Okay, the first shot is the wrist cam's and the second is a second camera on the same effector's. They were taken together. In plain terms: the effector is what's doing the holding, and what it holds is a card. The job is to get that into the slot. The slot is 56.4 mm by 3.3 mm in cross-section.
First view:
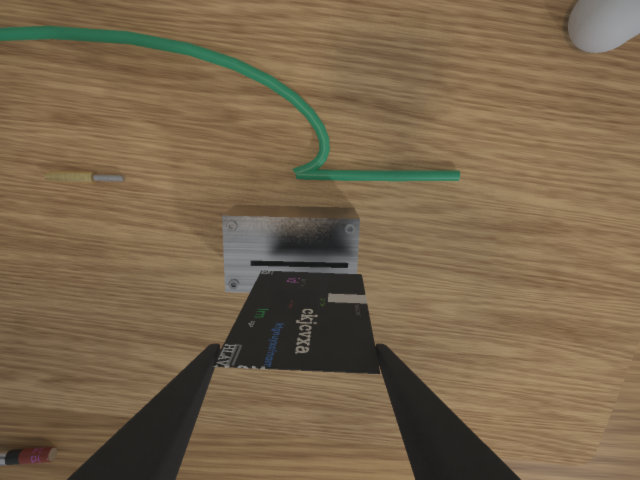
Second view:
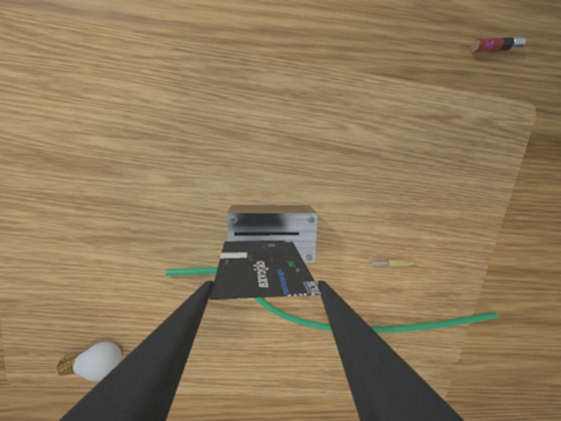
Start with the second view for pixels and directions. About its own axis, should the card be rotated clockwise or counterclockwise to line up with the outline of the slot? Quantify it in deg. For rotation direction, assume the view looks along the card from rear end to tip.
0 deg

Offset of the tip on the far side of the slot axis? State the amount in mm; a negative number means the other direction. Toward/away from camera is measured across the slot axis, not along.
0

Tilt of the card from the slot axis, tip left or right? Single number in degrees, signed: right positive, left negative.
-2

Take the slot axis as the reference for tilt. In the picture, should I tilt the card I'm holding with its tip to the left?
No
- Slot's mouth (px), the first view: (299, 264)
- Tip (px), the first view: (311, 273)
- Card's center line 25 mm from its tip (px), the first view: (308, 292)
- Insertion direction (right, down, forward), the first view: [-0.01, -0.26, 0.97]
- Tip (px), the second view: (258, 241)
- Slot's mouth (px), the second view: (266, 233)
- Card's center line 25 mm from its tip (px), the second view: (260, 252)
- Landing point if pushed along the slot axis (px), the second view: (258, 234)
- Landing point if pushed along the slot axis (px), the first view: (311, 263)

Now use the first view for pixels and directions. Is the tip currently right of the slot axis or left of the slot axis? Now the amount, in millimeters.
Right, 7 mm

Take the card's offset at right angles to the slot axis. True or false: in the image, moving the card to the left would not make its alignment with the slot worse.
True
